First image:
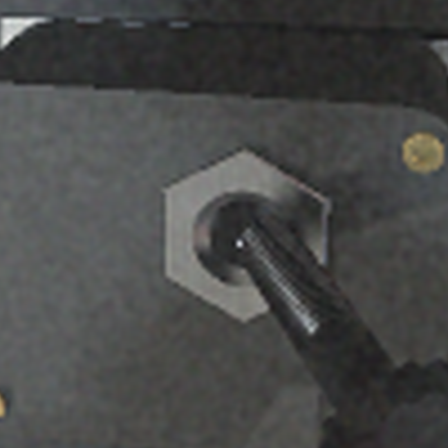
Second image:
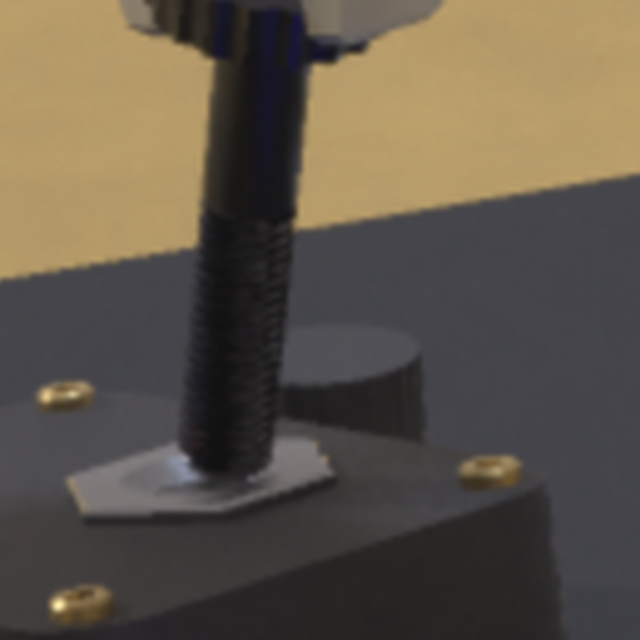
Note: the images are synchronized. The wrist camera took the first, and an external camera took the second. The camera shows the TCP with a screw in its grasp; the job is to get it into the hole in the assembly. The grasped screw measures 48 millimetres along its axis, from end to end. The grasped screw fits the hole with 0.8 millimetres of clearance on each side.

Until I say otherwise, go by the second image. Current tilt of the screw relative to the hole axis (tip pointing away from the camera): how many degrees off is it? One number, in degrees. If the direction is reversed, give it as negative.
21
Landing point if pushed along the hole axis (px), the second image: [227, 474]
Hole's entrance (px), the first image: [243, 240]
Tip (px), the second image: [224, 455]
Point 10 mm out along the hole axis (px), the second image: [182, 355]
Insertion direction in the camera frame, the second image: [0.17, 0.96, 0.20]
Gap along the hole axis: 1.6 mm
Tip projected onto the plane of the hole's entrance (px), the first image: [267, 236]

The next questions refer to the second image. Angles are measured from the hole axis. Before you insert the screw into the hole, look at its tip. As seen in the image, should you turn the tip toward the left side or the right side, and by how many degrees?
The right side, 11 degrees

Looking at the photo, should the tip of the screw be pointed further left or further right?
It should be pointed further right.
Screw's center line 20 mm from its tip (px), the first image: [321, 324]
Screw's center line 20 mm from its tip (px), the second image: [244, 251]
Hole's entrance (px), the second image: [199, 472]
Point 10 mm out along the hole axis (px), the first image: [233, 274]

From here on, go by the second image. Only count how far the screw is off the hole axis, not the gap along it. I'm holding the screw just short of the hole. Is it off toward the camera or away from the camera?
It's off toward the camera.
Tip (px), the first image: [265, 242]
